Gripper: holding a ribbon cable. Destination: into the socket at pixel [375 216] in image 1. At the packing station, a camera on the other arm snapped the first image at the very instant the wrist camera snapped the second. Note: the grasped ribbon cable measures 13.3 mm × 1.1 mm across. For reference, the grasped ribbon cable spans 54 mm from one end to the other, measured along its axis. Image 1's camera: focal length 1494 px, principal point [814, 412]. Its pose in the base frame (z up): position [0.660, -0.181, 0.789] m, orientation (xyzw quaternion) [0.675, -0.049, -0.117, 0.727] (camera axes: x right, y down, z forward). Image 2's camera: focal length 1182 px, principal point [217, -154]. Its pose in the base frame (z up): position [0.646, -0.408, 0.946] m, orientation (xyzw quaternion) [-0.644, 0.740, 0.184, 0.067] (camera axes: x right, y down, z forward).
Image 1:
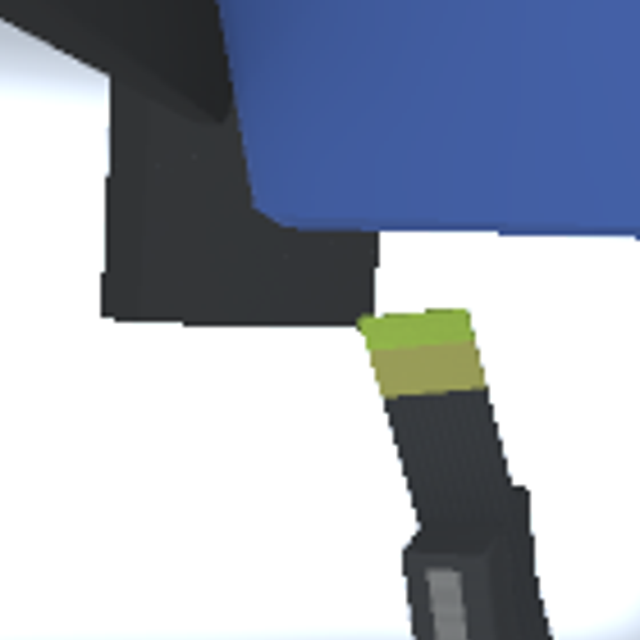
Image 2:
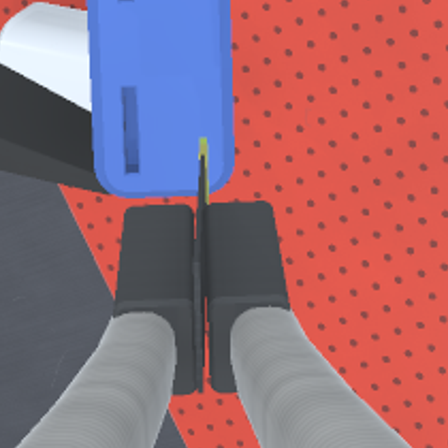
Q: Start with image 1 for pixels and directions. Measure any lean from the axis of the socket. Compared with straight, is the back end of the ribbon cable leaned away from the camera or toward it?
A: Toward the camera
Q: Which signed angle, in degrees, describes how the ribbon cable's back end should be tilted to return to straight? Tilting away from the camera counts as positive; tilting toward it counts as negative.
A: +5°
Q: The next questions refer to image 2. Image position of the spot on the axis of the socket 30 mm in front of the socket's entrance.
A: [121, 214]
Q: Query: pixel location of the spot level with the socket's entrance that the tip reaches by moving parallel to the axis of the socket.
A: [203, 142]
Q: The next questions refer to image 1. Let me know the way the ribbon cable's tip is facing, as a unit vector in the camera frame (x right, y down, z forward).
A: [-0.15, -0.91, -0.39]
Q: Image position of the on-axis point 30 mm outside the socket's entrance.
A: [411, 469]
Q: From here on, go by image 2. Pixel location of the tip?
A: [204, 182]
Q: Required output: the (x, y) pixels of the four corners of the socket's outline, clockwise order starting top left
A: [122, 88], [135, 87], [138, 173], [125, 174]
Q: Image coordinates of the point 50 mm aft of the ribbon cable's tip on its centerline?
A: [198, 313]
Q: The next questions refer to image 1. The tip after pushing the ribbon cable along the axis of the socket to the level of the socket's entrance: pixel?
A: [395, 183]
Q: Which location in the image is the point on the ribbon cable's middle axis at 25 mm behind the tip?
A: [464, 502]
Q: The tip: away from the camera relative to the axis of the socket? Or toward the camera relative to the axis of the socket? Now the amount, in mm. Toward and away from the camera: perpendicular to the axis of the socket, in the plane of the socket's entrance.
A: Away, 11.5 mm
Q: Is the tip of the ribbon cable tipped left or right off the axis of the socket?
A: Left
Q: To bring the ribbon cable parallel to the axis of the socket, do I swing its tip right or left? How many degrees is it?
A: Right, 7°
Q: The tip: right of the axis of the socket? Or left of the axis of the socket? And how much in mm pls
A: Right, 2.5 mm
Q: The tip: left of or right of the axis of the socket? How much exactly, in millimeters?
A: Right, 2.5 mm
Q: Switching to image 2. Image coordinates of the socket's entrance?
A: [130, 131]
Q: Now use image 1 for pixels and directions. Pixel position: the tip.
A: [412, 312]
